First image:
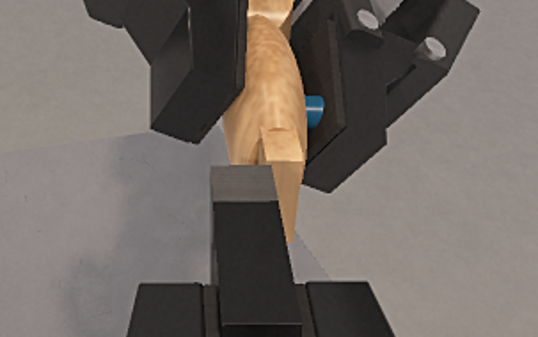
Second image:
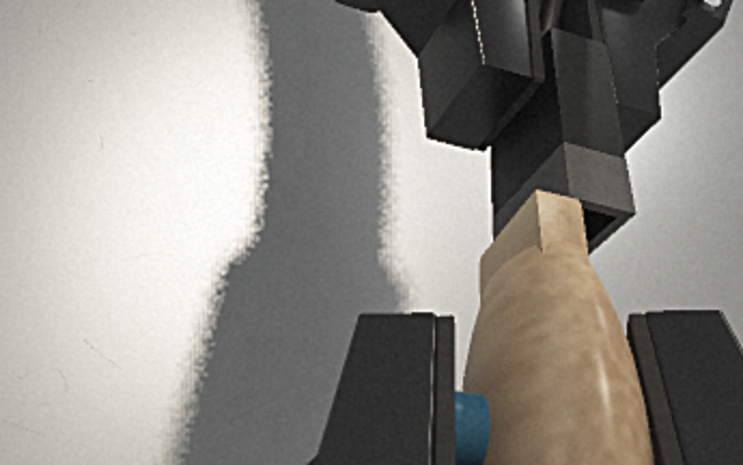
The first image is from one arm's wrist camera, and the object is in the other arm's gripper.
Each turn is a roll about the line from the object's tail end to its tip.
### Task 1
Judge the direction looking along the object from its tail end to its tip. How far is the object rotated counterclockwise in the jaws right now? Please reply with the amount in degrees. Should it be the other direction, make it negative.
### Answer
-22
